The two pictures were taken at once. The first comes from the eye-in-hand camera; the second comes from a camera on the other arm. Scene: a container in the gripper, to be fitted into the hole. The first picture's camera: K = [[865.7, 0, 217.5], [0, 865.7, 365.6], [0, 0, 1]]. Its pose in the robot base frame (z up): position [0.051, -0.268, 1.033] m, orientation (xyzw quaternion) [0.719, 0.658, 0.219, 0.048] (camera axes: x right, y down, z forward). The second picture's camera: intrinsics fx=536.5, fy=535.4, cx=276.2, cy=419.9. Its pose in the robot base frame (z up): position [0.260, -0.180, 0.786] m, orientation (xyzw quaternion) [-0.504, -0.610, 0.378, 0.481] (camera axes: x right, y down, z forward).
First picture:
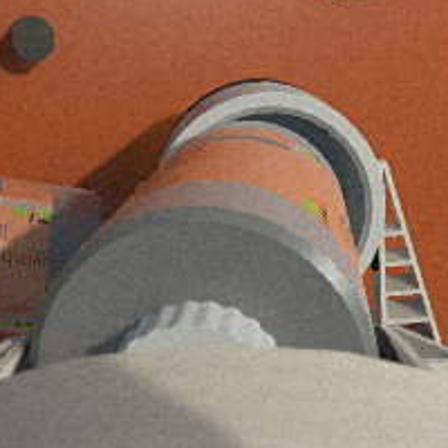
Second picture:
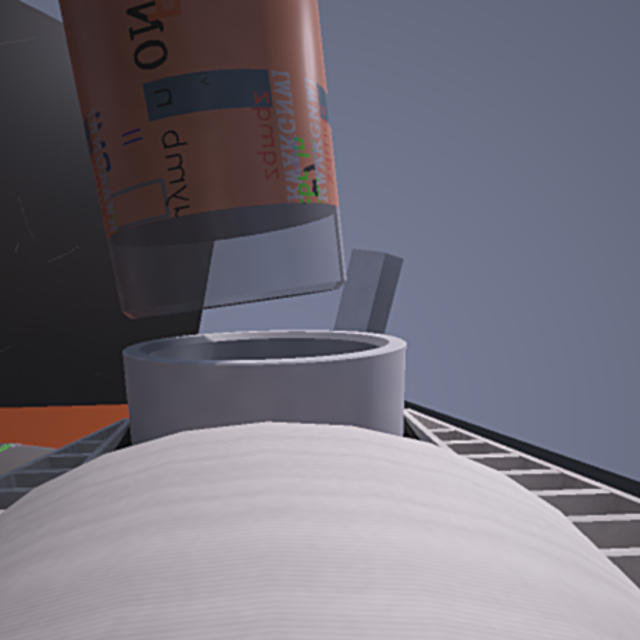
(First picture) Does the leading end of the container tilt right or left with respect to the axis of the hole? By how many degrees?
right, 6 deg

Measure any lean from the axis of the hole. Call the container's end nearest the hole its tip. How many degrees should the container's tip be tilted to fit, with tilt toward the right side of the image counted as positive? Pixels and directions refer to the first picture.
-6°

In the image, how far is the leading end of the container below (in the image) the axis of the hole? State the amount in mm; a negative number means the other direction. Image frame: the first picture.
-0.7

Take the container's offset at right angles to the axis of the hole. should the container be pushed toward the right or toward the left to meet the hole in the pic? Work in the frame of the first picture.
toward the right

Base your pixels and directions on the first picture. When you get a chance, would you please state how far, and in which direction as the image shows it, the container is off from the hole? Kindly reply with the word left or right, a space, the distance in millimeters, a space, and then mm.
left 7.5 mm
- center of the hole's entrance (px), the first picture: (268, 214)
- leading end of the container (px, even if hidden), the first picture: (246, 220)
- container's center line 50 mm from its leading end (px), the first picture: (235, 261)
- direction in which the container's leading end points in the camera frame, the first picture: [0.09, -0.37, 0.93]
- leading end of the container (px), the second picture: (236, 303)
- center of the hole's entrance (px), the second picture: (264, 342)
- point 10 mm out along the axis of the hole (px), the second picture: (263, 305)
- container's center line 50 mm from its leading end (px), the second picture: (205, 101)
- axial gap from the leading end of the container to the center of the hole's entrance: 10.7 mm
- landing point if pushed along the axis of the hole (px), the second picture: (237, 343)
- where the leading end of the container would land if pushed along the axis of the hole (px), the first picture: (245, 212)
